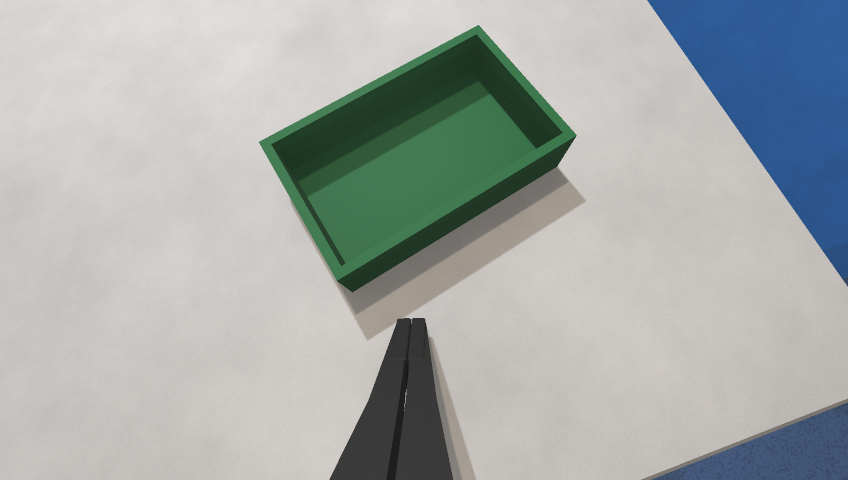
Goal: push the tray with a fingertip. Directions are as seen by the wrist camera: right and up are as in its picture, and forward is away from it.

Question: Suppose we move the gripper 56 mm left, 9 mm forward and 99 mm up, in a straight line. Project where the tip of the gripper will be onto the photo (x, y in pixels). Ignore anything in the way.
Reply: (282, 96)

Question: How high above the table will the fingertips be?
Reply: 29 mm

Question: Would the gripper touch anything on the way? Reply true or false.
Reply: true
